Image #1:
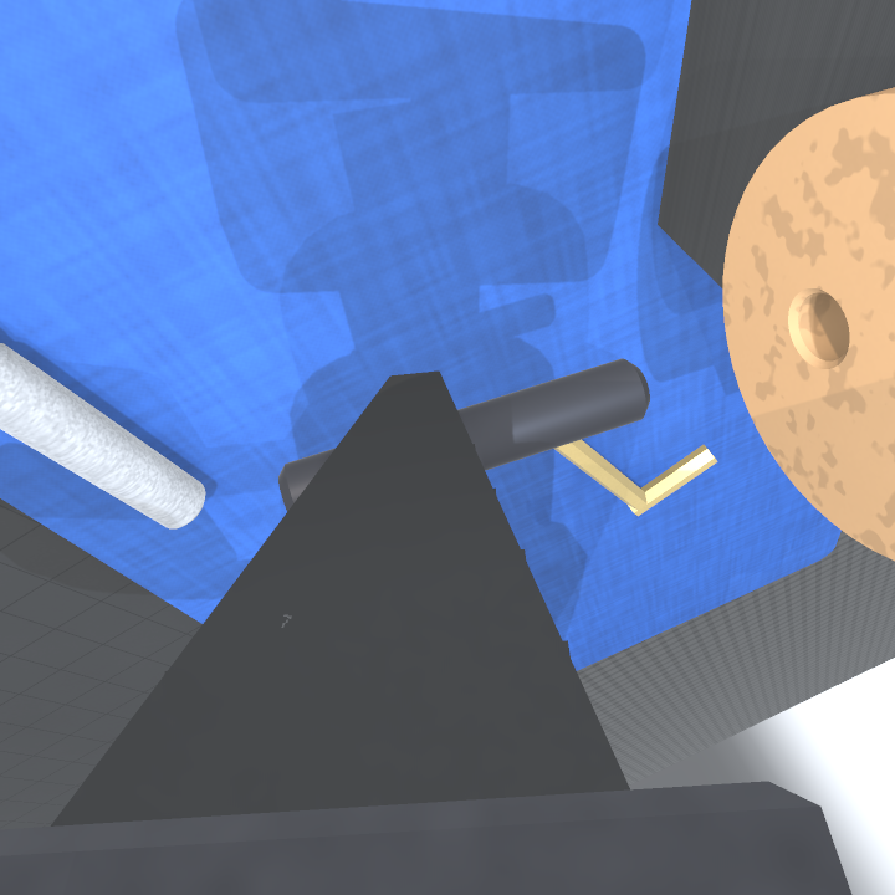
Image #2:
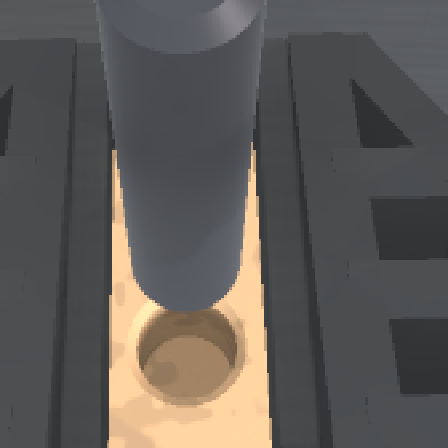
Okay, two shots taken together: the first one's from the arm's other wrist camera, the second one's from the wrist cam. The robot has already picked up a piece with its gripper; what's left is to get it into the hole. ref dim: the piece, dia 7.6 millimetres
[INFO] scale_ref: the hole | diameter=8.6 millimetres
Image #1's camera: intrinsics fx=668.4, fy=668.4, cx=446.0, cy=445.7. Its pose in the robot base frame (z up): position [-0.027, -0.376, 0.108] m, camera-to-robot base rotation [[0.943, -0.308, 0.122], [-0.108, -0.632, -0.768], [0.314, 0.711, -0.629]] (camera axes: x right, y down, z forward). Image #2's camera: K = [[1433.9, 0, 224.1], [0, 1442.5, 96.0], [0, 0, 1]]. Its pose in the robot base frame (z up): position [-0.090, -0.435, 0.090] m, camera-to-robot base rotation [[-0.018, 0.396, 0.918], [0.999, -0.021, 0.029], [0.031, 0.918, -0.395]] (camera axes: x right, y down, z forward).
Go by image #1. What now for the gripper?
It's lined up and straight, so slide it straight in.
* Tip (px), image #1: [638, 387]
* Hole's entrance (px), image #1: [817, 329]
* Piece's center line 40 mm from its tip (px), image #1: [310, 491]
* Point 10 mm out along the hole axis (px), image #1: [744, 352]
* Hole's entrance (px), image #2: [186, 346]
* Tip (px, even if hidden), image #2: [186, 263]
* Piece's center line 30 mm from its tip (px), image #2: [182, 85]
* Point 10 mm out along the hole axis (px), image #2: [186, 315]
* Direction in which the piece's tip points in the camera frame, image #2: [-0.02, 0.40, 0.91]
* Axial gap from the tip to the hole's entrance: 24.2 mm
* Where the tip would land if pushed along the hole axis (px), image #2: [187, 345]
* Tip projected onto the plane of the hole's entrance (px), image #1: [817, 328]
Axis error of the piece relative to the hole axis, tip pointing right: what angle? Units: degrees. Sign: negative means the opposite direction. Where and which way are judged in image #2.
0
